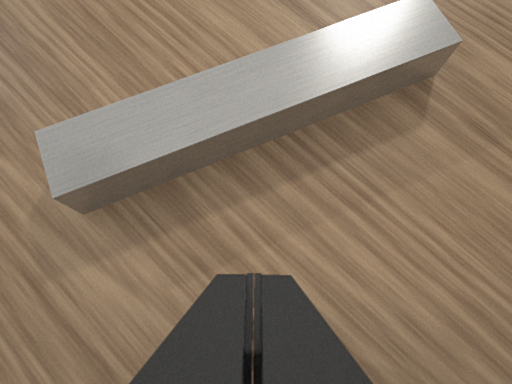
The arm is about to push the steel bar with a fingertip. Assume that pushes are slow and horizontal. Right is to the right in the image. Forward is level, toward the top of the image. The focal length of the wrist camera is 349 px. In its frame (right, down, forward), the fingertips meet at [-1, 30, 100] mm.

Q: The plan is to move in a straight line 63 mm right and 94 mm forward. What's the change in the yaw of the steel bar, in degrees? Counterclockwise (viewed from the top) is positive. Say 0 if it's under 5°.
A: 12
